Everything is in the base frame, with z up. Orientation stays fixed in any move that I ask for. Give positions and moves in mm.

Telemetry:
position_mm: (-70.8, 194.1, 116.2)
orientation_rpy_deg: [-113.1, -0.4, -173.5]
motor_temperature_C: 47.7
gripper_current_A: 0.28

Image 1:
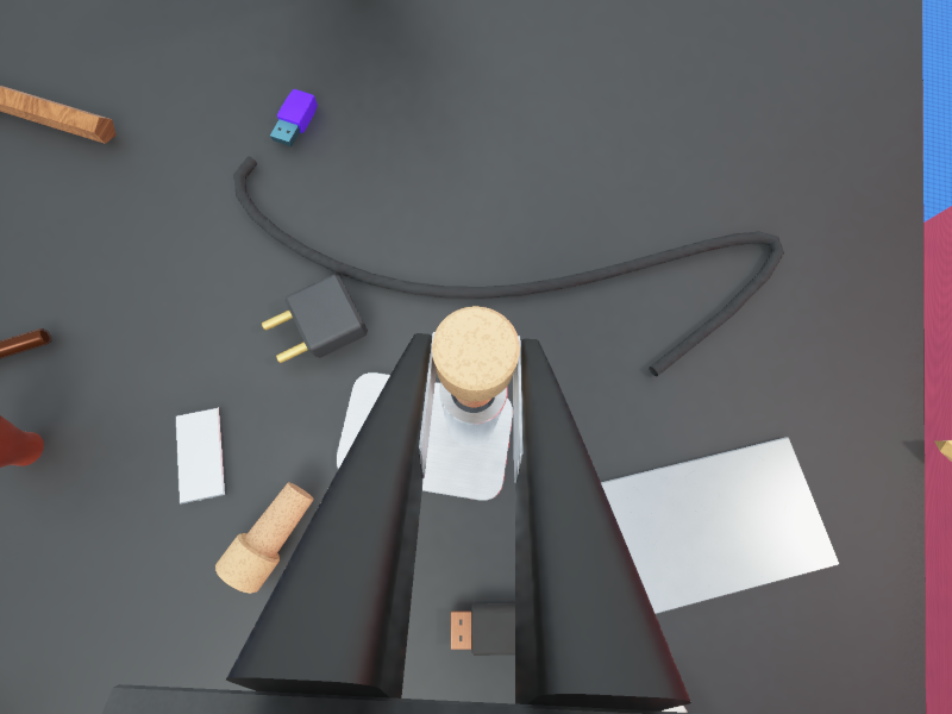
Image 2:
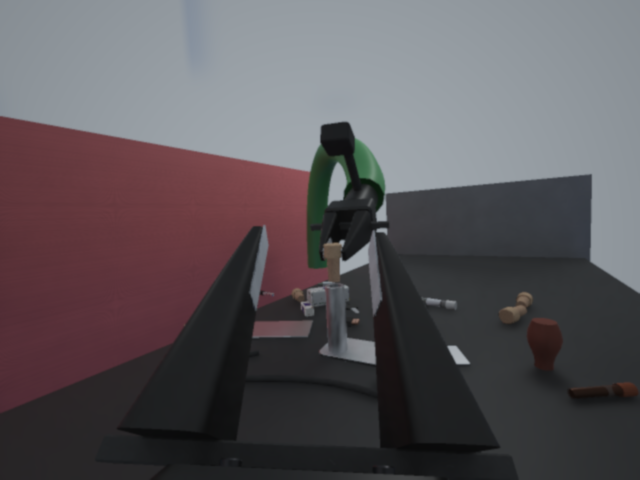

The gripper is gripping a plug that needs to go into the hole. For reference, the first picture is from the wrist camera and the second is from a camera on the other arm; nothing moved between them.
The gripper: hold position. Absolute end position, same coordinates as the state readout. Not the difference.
(-70.8, 194.1, 116.2)

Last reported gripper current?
0.28 A
